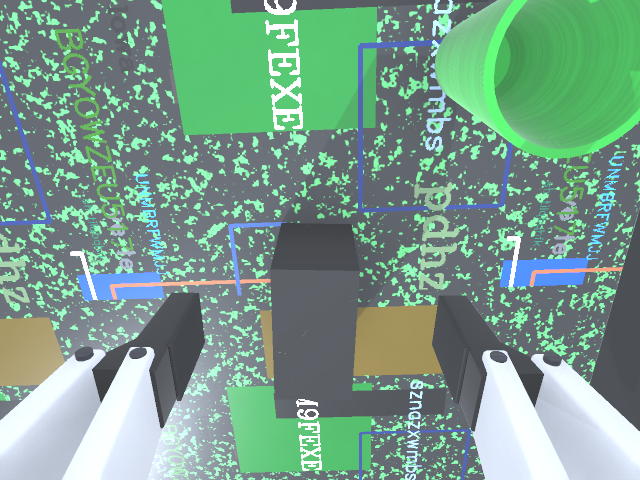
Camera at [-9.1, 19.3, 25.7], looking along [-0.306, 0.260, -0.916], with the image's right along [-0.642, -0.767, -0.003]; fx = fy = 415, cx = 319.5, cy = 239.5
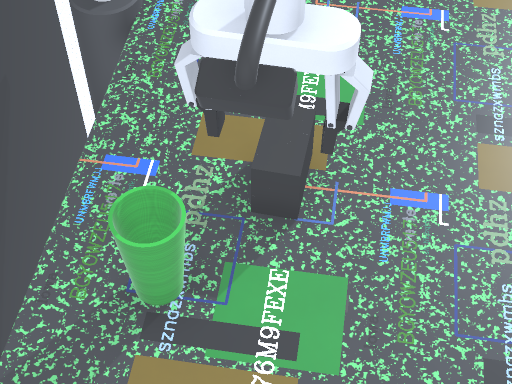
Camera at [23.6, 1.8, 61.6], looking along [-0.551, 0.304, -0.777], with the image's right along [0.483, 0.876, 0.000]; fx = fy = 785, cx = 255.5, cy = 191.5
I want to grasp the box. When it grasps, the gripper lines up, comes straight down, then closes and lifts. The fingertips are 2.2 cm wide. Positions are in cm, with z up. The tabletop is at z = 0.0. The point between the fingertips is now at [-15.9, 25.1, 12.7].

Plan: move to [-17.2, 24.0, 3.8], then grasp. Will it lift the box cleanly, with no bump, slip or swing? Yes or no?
No
